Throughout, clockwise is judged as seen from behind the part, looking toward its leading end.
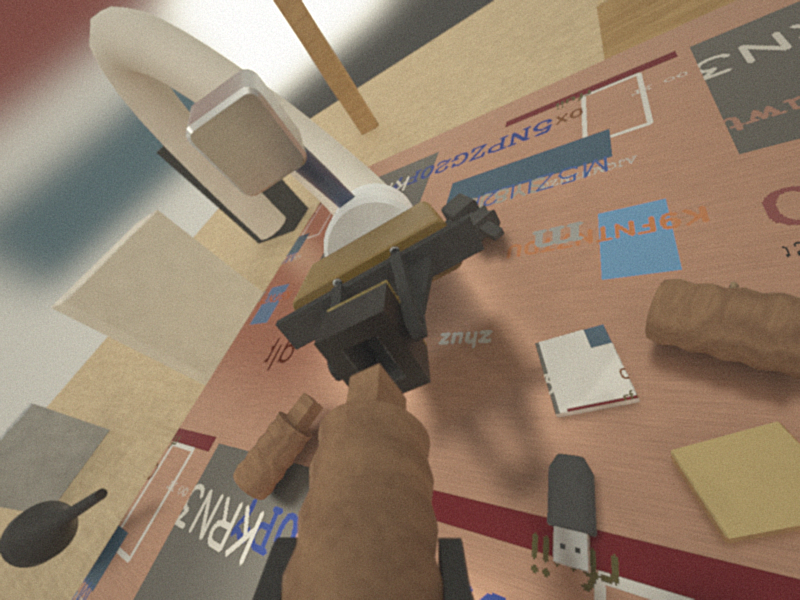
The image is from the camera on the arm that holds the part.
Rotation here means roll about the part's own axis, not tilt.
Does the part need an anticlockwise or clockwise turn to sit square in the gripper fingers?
Clockwise
